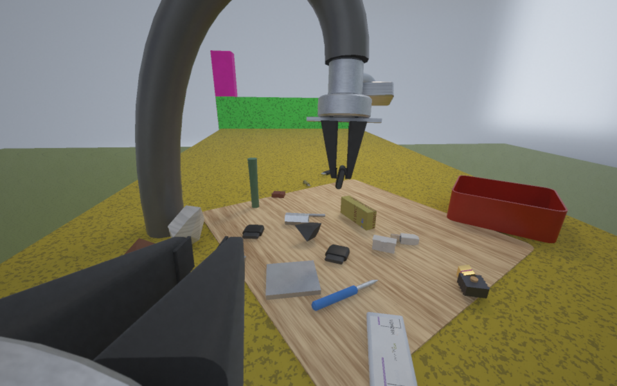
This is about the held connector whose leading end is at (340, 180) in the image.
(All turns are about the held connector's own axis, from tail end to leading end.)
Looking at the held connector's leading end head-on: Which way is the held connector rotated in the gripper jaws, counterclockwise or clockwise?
clockwise
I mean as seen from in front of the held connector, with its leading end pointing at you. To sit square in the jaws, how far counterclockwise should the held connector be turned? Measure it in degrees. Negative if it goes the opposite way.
11
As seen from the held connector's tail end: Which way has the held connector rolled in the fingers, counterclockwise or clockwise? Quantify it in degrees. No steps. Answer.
11 degrees counterclockwise
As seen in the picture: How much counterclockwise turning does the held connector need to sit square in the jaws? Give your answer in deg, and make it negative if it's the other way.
11
